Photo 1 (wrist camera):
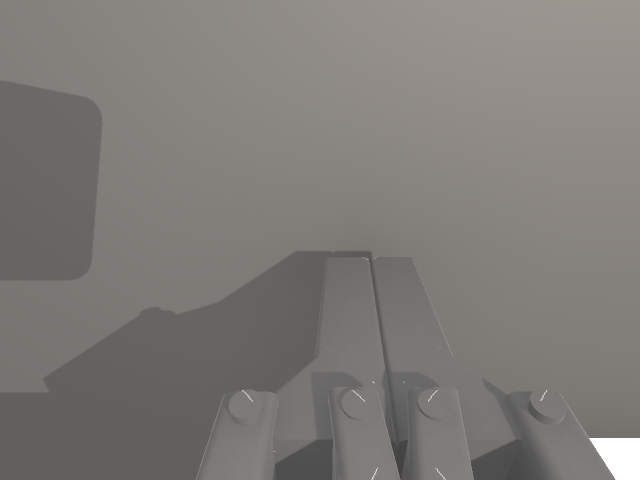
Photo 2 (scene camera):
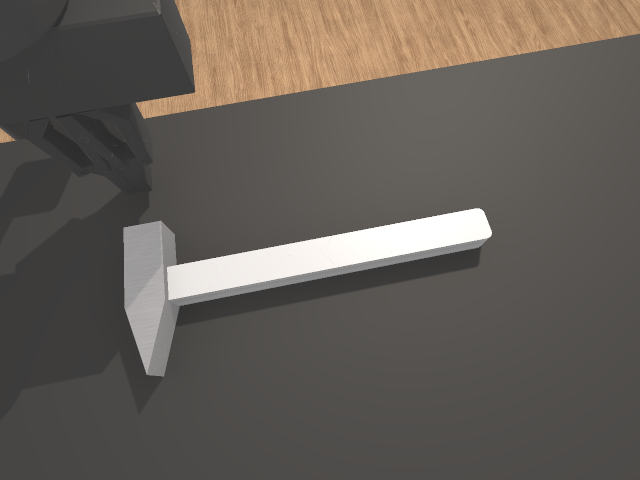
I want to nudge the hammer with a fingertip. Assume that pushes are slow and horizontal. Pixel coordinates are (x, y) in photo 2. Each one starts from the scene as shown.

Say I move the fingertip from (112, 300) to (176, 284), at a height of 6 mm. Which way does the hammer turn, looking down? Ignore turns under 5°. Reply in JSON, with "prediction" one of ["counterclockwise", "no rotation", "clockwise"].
{"prediction": "no rotation"}

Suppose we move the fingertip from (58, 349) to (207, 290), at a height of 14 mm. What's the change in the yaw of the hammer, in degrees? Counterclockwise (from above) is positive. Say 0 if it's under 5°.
38

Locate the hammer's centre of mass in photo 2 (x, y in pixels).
(175, 280)

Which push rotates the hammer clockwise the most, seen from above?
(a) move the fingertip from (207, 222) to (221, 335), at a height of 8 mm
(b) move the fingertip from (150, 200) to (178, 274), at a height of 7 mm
(a)

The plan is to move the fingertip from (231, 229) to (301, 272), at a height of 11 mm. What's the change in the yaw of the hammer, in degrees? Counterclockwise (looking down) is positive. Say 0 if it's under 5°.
-18

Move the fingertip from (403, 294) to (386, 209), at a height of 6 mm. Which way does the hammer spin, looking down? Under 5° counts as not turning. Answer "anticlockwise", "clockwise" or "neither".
anticlockwise
